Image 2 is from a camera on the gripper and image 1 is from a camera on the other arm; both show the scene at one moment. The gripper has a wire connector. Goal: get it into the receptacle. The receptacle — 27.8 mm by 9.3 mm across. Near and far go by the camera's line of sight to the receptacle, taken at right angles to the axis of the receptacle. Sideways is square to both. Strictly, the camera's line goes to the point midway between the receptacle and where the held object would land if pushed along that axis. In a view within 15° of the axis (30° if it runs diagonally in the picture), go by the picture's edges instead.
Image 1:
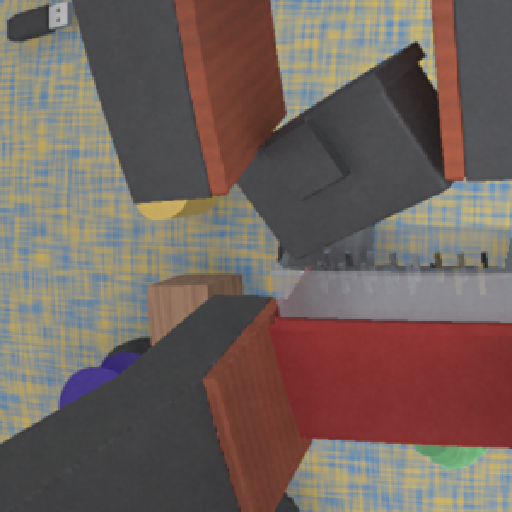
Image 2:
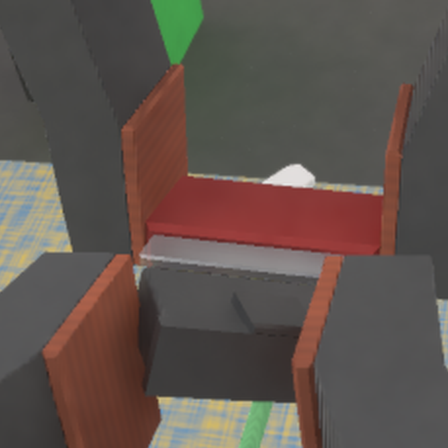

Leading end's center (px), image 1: (379, 210)
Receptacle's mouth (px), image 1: (398, 247)
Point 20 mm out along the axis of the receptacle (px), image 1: (378, 94)
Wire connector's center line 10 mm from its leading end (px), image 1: (330, 140)
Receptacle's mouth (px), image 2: (248, 308)
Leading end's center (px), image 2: (237, 306)
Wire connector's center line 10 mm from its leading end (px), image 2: (261, 350)
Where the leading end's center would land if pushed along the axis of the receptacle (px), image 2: (250, 280)
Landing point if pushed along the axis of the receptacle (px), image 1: (388, 265)
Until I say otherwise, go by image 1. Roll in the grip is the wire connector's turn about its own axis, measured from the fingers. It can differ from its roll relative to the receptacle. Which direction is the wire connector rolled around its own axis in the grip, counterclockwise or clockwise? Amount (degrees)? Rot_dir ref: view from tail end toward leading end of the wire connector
23° clockwise
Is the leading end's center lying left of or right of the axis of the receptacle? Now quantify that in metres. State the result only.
0.0016 m left
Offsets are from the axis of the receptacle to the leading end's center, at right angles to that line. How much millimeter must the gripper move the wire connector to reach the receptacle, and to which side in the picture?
1.6 mm to the right
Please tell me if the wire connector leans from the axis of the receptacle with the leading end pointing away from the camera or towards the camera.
Towards
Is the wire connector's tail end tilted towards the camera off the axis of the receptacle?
No
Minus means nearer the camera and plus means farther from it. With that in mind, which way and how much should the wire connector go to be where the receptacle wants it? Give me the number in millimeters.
+3.9 mm
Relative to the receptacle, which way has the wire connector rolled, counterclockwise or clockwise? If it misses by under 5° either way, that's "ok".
Clockwise
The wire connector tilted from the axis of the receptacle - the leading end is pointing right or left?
Right
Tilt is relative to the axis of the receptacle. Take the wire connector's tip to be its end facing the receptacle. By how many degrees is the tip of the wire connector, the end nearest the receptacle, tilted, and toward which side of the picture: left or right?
27° to the right
